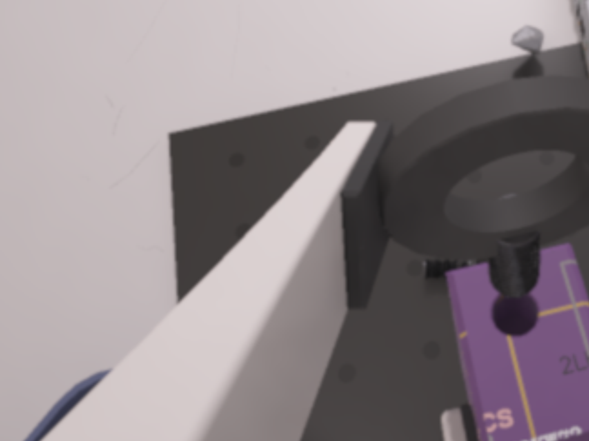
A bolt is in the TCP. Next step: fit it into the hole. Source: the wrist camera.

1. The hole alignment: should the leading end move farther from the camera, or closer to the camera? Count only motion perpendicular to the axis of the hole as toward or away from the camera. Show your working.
Leading end at (514, 273), hole at (515, 312)
Gap along the axis ≈ 25.5 mm
Pushed straight in, it lands at (514, 334)
Its miss has a component of 21.3 px closer to the camera
Scale that way ≈ 5.58 px/mm
Offset = 21.3 / 5.58 = 3.8 mm
=> farther
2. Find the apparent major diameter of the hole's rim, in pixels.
47
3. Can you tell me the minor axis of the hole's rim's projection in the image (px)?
46
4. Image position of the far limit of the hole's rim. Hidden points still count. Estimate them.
(514, 290)
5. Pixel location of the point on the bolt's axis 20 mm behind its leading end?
(513, 210)
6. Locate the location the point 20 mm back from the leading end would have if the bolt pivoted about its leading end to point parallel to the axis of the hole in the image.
(513, 210)
